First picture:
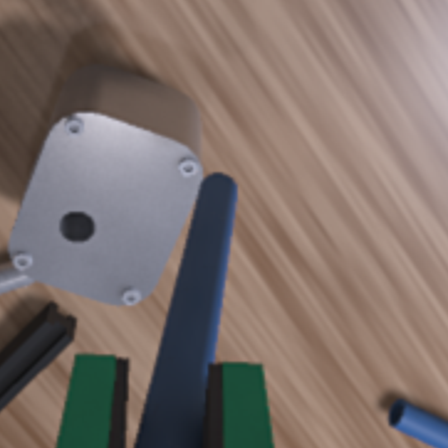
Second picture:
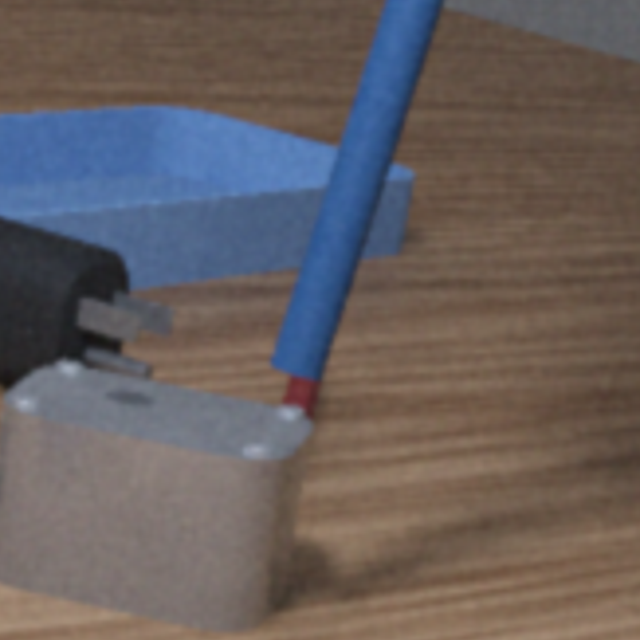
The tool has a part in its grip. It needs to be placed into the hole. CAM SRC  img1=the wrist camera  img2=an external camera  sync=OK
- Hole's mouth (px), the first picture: (77, 227)
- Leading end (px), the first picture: (218, 190)
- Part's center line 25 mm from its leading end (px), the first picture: (210, 230)
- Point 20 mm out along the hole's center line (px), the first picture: (68, 269)
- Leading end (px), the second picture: (295, 372)
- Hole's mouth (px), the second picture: (131, 398)
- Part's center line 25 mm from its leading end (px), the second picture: (339, 236)
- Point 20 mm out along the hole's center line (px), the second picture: (147, 295)
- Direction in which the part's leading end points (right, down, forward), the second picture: [-0.30, 0.93, 0.20]
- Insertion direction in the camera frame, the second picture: [-0.15, 0.93, 0.33]
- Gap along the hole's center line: 17.9 mm
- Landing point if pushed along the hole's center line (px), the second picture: (279, 468)
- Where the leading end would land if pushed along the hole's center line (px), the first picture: (216, 156)
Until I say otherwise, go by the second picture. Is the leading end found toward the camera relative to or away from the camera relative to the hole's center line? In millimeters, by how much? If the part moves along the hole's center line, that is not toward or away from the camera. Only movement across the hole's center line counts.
32.6 mm toward
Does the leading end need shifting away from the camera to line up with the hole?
Yes
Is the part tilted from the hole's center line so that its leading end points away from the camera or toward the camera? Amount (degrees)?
7° toward
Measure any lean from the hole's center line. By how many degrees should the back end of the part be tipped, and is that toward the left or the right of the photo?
8°, toward the left.
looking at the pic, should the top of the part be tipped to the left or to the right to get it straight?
left
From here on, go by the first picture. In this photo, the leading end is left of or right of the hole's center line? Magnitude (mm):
35.5 mm right
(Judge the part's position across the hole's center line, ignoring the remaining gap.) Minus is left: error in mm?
35.5 mm
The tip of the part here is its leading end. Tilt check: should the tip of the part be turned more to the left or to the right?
left
